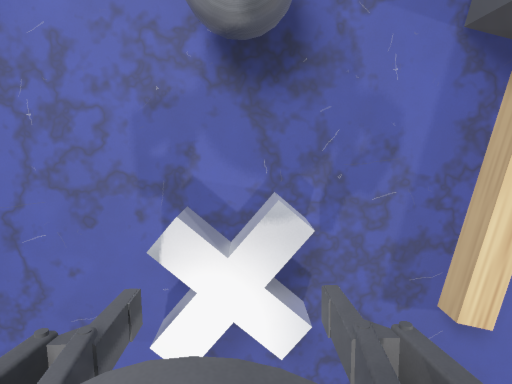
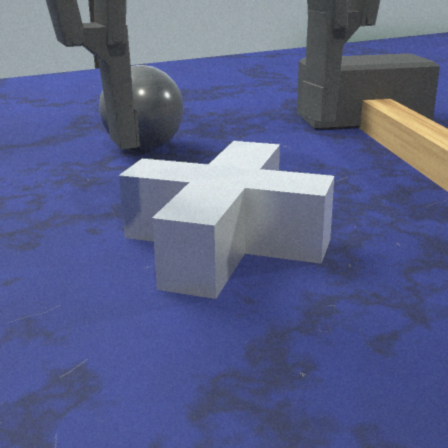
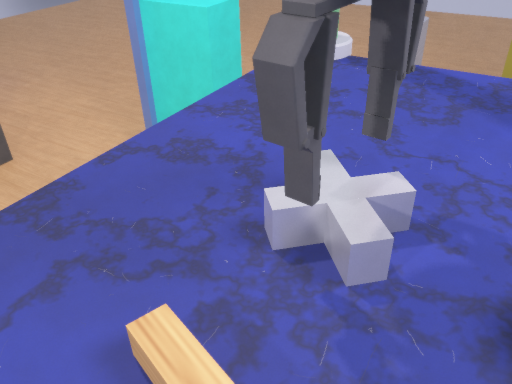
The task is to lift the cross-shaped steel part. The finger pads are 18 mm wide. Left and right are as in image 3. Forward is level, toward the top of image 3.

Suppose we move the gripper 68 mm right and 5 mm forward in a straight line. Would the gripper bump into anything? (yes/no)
no
